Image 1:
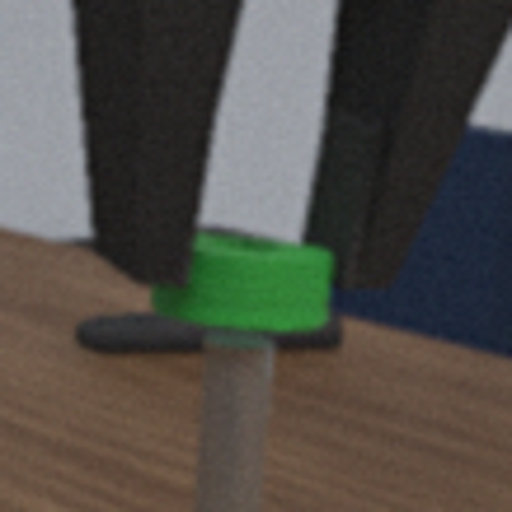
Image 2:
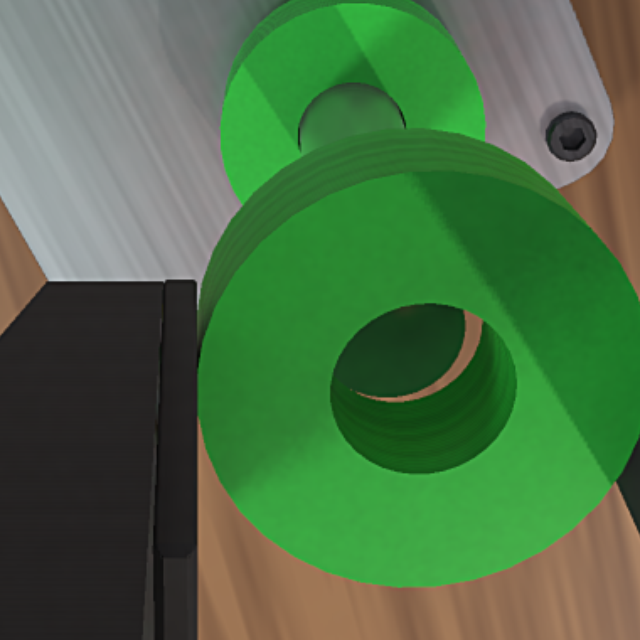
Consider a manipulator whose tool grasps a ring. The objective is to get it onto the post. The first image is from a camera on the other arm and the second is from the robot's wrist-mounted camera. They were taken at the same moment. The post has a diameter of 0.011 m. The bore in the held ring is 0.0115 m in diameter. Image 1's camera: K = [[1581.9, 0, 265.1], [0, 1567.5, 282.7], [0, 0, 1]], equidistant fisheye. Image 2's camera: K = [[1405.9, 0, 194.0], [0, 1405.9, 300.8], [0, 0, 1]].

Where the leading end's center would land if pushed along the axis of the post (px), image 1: (235, 337)
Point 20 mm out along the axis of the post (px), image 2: (413, 463)
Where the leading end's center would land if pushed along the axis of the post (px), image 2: (394, 304)
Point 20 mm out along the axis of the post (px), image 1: (248, 216)
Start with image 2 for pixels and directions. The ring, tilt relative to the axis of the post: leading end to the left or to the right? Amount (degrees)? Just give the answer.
Left, 3°
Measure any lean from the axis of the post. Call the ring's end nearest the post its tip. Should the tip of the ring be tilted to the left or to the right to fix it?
The tip should be tilted to the right.
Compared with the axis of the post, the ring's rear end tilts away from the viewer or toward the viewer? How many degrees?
Toward, 1°
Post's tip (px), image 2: (388, 329)
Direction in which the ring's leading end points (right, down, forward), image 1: [-0.10, 0.99, 0.14]
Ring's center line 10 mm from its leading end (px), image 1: (243, 252)
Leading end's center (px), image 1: (237, 314)
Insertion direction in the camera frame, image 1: [-0.07, 0.98, 0.19]
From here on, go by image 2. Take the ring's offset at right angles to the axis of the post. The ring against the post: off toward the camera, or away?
toward the camera
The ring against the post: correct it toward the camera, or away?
away
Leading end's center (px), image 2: (398, 325)
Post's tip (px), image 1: (239, 340)
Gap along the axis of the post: 3.7 mm
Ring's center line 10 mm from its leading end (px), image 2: (420, 383)
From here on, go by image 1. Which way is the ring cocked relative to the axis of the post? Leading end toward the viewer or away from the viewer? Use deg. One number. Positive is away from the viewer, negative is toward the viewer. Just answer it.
-3
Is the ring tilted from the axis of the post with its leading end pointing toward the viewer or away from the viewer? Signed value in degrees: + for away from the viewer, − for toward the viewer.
-3
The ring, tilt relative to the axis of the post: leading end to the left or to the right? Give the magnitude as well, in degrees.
Left, 2°
